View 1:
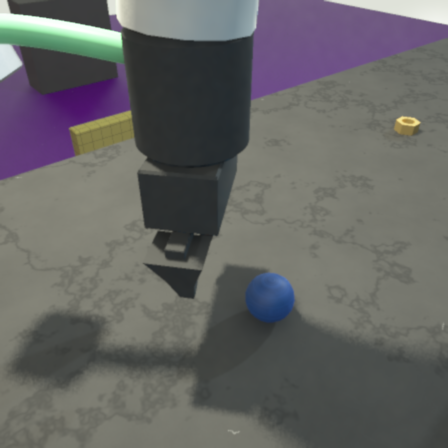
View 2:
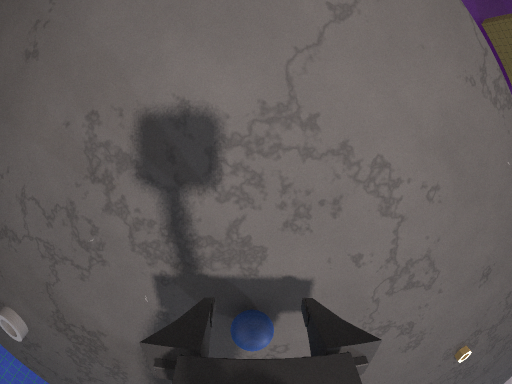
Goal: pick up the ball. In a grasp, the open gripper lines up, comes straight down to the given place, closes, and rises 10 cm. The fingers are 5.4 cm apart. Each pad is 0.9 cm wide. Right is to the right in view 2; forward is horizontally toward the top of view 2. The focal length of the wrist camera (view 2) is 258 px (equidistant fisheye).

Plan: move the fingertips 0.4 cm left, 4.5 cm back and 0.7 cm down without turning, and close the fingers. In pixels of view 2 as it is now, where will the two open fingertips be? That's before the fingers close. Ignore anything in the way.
[216, 338] and [289, 338]

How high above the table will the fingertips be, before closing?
3.2 cm

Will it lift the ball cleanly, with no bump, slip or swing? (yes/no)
no
